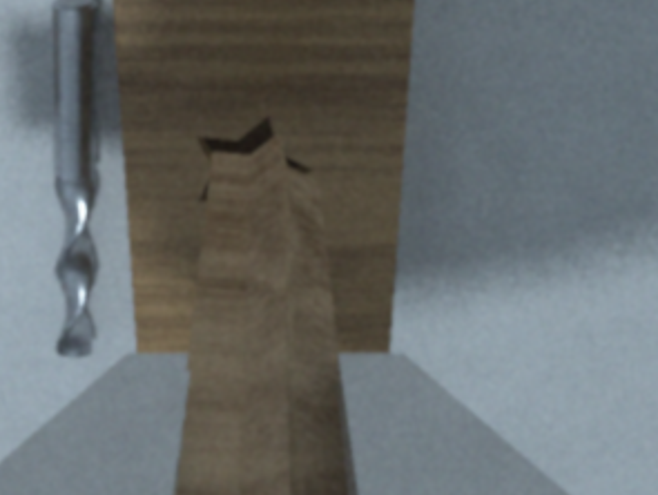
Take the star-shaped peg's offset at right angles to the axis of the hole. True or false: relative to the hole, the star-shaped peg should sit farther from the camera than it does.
True
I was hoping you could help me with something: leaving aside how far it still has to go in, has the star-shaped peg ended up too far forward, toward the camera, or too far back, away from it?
forward
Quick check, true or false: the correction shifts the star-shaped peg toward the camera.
False
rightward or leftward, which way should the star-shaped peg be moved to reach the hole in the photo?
leftward
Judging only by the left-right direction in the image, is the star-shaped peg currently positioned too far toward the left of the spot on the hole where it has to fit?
No
